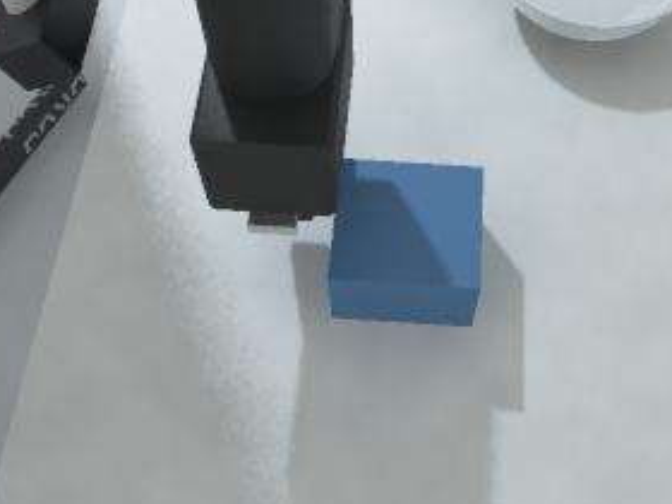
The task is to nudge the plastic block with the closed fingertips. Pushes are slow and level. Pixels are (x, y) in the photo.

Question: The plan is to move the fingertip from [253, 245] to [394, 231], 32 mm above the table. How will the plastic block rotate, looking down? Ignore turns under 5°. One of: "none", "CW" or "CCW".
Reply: none
